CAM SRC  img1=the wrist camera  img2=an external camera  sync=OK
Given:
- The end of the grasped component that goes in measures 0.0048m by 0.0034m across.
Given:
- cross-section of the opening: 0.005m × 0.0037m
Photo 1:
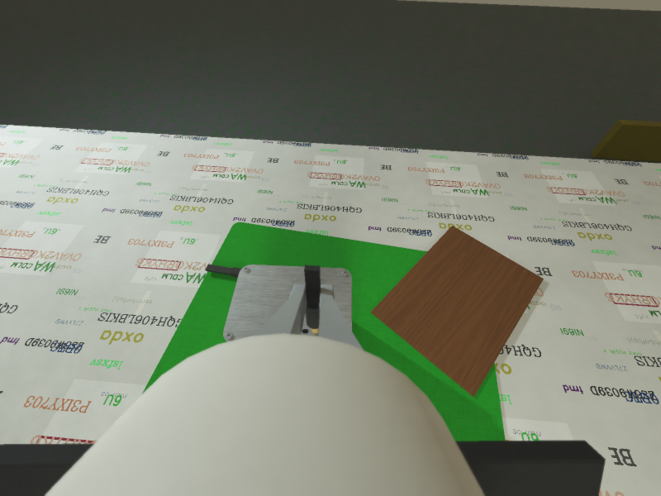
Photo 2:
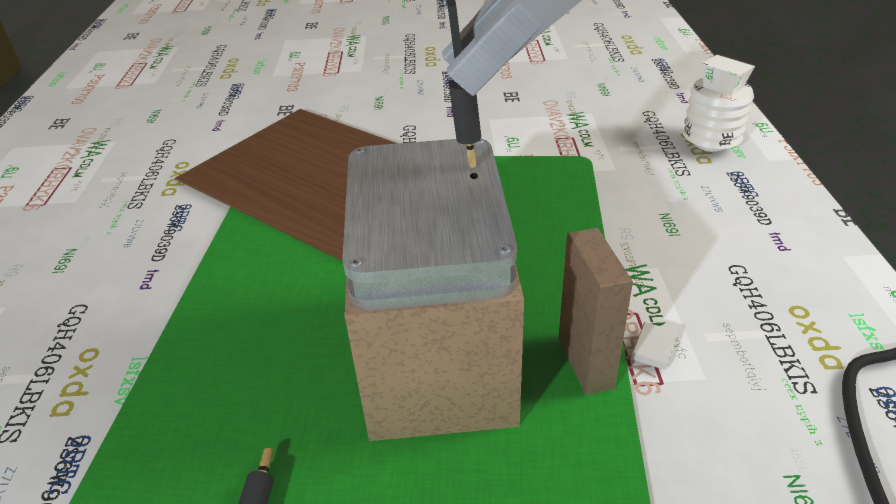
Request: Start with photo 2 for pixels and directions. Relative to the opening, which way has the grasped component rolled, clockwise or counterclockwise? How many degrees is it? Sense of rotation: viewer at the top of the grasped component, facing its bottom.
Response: Can't tell exactly from this view: somewhere between 32.0 degrees clockwise and 5.0 degrees counterclockwise. I'd look again from closer, or from another side.

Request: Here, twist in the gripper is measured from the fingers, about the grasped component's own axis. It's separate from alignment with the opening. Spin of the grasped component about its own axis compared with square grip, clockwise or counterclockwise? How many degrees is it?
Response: Can't tell exactly from this view: probably between 19.0 degrees clockwise and 18.0 degrees counterclockwise. A closer look or another angle would help.

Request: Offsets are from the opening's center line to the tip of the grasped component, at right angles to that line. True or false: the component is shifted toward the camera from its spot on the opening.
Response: False

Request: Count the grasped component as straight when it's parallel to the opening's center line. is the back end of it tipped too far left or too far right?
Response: left

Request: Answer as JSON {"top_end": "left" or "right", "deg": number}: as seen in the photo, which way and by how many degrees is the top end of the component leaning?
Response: {"top_end": "left", "deg": 5.0}
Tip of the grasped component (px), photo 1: [315, 331]
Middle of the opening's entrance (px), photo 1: [305, 331]
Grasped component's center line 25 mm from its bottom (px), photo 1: [314, 314]
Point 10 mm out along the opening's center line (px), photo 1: [304, 325]
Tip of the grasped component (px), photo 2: [472, 165]
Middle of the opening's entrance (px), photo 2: [473, 175]
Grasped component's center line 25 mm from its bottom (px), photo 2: [466, 117]
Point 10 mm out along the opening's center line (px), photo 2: [473, 157]
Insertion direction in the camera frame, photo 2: [0.04, 0.77, 0.63]
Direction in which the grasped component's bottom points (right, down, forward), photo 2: [0.13, 0.77, 0.63]
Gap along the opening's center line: 1.2 mm
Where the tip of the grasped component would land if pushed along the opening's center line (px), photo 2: [472, 167]
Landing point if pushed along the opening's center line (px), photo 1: [315, 331]

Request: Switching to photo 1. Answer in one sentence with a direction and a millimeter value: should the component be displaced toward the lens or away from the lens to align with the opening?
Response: It should be displaced 1.6 mm away from the lens.

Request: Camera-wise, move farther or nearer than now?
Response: Farther
